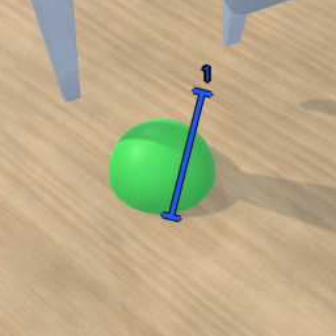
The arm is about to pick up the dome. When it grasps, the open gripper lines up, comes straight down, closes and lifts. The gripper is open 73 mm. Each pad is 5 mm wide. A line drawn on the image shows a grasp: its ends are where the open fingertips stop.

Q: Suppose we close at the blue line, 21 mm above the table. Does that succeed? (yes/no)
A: no
